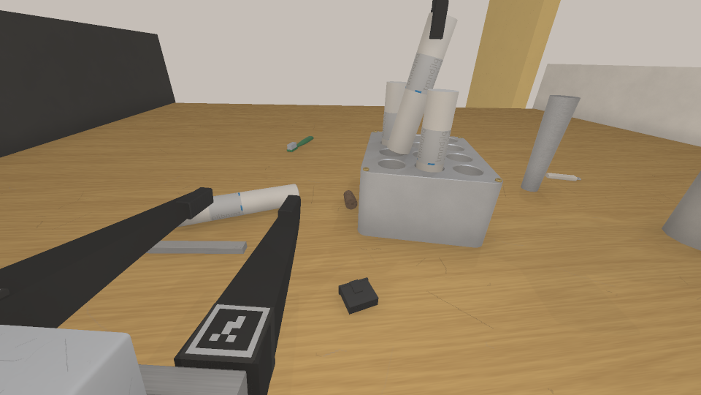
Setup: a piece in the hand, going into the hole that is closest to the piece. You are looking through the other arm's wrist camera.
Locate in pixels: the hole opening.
(391, 152)
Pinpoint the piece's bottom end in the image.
(397, 150)
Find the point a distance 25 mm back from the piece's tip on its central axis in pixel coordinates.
(405, 128)
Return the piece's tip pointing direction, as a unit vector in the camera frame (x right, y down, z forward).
[-0.24, 0.85, 0.47]
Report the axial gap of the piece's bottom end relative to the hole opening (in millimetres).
2.5
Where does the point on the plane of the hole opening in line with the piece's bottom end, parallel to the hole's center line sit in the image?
(397, 152)
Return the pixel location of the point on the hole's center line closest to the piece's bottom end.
(392, 150)
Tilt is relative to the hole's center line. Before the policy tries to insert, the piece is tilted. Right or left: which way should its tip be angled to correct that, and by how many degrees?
Right, 12 degrees
